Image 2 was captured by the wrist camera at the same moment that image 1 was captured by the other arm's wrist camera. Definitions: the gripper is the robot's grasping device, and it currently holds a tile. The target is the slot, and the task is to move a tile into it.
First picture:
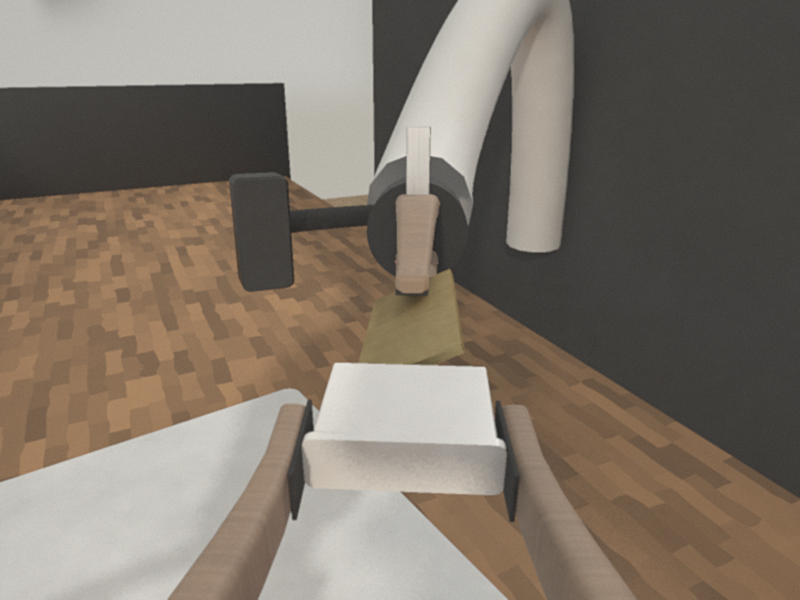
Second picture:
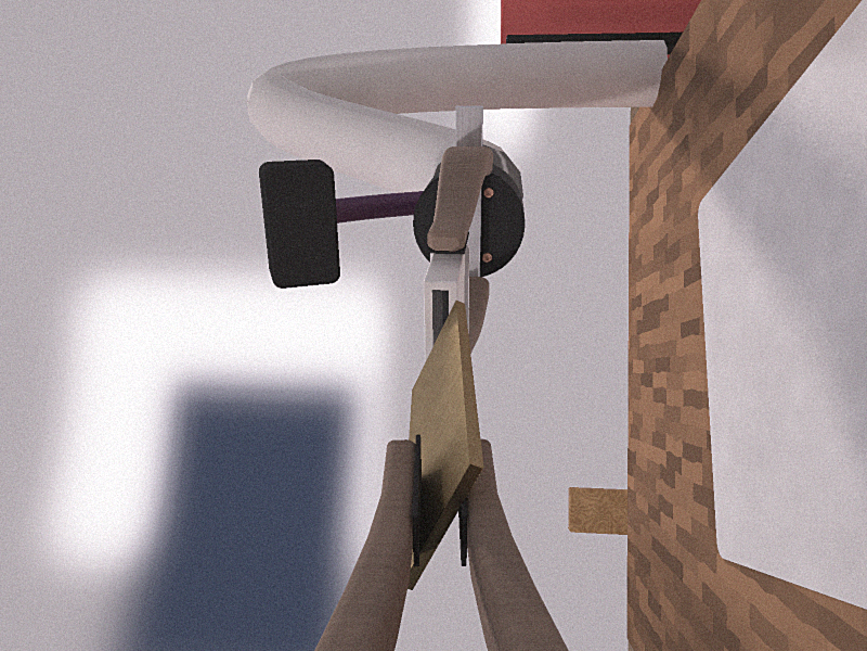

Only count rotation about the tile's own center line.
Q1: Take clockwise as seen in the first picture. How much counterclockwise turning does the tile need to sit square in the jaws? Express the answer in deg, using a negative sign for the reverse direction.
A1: -24

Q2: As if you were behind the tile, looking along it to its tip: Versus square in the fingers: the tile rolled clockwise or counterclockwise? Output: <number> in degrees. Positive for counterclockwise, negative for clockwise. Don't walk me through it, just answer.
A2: -24
